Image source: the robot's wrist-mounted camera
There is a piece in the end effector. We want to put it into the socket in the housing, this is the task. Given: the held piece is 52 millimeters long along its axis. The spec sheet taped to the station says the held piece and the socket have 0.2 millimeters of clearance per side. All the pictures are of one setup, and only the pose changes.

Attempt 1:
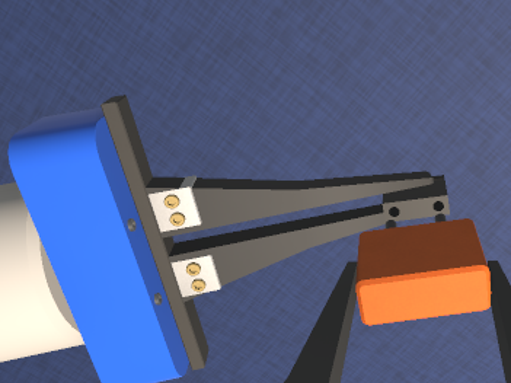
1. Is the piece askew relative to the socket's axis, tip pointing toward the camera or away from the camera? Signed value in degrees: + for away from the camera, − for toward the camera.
-2
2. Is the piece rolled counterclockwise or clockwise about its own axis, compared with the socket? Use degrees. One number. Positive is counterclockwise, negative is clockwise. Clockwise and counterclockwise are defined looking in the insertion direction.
-1
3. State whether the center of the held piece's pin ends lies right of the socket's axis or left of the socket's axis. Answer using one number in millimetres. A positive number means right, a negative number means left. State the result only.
-0.5
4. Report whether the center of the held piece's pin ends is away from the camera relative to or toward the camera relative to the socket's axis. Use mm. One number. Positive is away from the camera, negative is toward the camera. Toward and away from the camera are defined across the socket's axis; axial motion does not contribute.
-5.8
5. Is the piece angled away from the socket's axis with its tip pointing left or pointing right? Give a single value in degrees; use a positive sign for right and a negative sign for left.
-2
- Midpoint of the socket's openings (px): [416, 209]
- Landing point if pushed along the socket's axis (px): [414, 196]

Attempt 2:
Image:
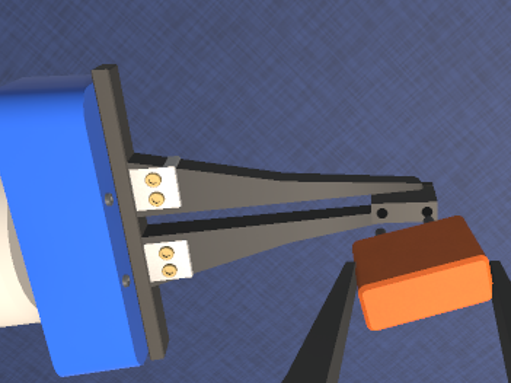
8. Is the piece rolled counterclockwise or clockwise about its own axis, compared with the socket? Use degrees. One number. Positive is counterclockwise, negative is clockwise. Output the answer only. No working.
11
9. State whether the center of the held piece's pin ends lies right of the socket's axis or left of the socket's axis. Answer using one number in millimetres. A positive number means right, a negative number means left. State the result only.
-0.7
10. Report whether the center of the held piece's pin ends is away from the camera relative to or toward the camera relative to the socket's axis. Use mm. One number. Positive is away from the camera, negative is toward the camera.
-3.6
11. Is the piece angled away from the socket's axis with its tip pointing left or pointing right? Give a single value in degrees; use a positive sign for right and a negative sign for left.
-6
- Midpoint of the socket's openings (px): [404, 212]
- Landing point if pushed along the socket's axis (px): [402, 204]
